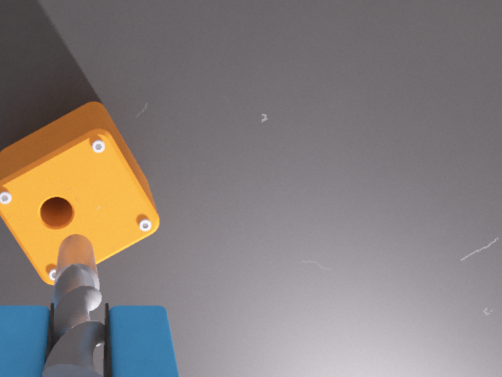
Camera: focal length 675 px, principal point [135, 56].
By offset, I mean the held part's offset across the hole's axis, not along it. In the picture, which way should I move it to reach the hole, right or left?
left
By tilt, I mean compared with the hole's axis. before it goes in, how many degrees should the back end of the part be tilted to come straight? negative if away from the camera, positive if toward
-20°
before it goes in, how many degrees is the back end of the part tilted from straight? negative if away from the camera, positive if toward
+20°
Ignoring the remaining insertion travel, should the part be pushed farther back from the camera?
No.
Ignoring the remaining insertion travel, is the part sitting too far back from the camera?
Yes.
